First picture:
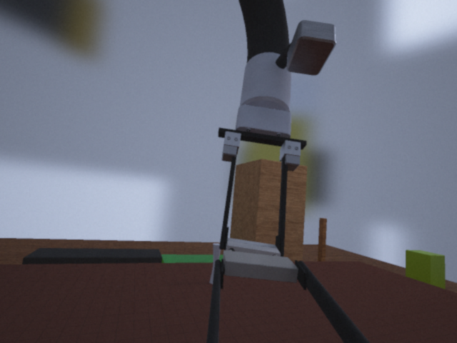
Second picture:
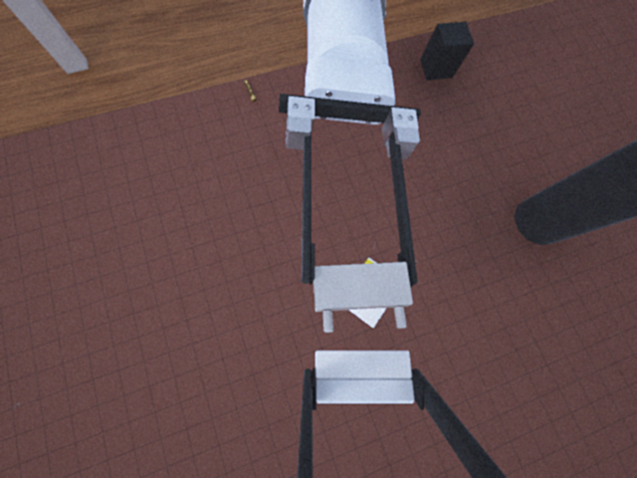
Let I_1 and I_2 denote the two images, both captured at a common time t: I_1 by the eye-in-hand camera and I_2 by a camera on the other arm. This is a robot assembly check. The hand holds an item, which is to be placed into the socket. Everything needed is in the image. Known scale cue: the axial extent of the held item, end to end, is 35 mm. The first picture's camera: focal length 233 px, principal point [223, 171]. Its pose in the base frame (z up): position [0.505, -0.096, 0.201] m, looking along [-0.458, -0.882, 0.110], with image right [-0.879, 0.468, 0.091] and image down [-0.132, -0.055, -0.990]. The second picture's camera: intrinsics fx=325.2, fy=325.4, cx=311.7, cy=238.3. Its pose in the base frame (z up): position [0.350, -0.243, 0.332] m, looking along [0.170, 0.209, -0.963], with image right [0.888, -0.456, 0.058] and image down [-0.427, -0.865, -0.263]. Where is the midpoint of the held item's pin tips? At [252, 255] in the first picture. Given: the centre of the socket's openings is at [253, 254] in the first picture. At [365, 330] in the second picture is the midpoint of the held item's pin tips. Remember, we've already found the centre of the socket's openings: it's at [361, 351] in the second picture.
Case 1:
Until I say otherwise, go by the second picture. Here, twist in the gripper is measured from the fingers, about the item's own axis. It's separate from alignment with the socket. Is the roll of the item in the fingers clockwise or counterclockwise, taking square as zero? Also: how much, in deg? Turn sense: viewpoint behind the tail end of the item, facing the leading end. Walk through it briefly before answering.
Across its leading end, its midline runs from [324, 332] to [406, 327]
Square in the fingers, that would run from [324, 331] to [404, 328]
So it's rolled about 7° clockwise
Answer: clockwise, 7°
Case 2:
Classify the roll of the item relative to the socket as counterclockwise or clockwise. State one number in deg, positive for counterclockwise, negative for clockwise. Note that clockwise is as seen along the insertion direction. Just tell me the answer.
1
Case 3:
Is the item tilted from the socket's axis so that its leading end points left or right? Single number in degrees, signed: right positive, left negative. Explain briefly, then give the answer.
Leading end at [365, 330]
30 mm back along its center line: [359, 274]
If it were straight, that would be at [362, 275]
The difference has a component of 2.6 px left
At about 1.79 px/mm, that's 2.6 / 1.79 = 1.5 mm
Its tail end leans asin(1.5 / 30) = 3° that way, so its leading end points right
Answer: 3
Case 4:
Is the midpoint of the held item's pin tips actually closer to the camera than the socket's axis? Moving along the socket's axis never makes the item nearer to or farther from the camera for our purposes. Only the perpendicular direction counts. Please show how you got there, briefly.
The second picture: leading end at [365, 330], socket at [361, 351]
The first picture: leading end at [252, 255], socket at [253, 254]
Let g be the gap along the axis, d the offset away from the second picture's camera, and s the offset to the right in the second picture
s ≈ 2.8 mm
In the second picture it looks 10.9 mm out along the axis: 1.0 g - 0.06 d = 10.9
In the first picture it looks 0.3 mm out along the axis: 0.37 g + 0.76 d - 0.54 s = 0.3
Solving: g = 10.7 mm, d = -2.8 mm
Answer: yes
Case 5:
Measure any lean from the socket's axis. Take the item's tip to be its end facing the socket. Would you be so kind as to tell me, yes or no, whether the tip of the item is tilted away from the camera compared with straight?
Yes
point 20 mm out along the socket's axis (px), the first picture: [256, 263]
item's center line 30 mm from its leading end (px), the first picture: [260, 269]
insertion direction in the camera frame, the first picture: [0.00, -0.02, 1.00]
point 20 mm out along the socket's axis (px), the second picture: [359, 313]
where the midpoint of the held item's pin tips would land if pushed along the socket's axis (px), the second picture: [366, 351]
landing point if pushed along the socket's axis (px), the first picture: [251, 250]
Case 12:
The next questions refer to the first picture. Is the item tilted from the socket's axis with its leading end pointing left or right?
left
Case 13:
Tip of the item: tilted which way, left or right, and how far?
4° to the left
